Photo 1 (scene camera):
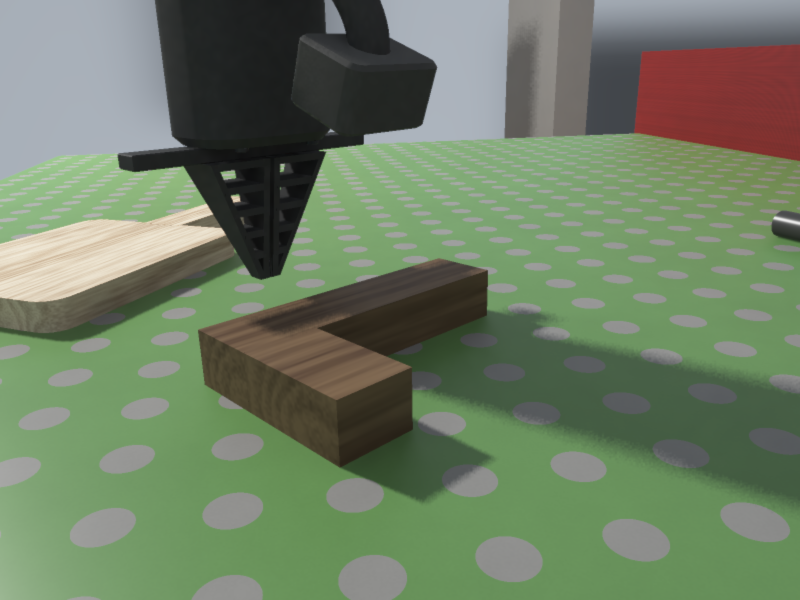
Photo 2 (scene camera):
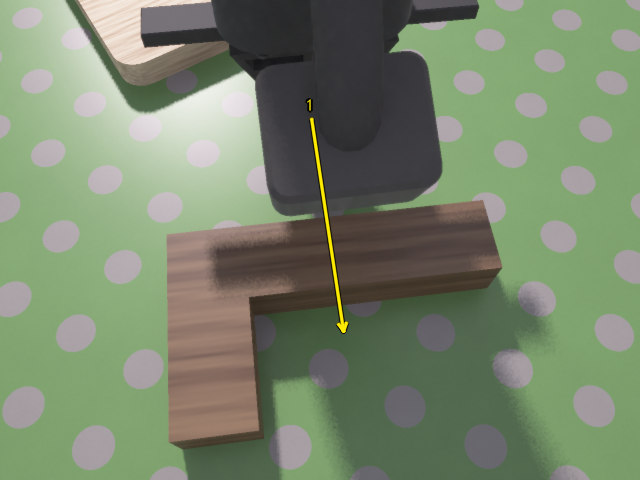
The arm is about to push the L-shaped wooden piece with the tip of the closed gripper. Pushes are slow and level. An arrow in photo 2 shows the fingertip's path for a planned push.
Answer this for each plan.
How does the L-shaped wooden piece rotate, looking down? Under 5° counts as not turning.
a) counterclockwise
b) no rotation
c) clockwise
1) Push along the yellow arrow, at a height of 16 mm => c
